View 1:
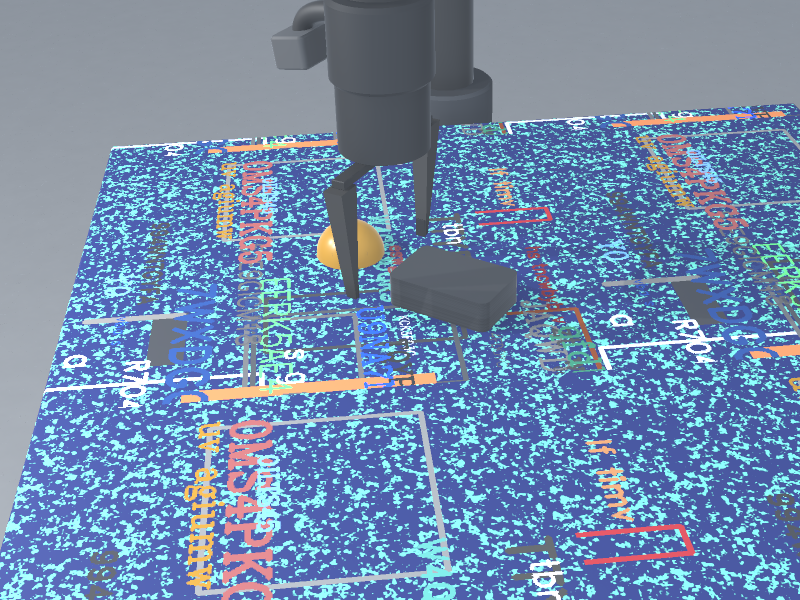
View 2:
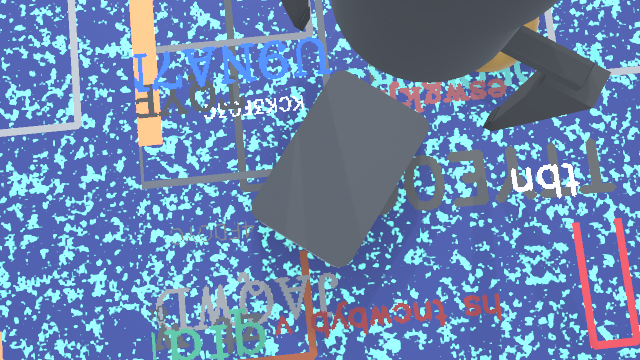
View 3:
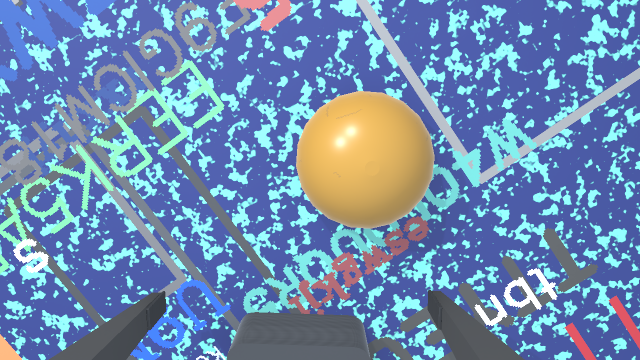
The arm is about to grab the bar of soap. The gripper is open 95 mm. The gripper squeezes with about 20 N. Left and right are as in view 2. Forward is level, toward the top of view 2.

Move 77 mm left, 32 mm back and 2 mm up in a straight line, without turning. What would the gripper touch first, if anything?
The bar of soap
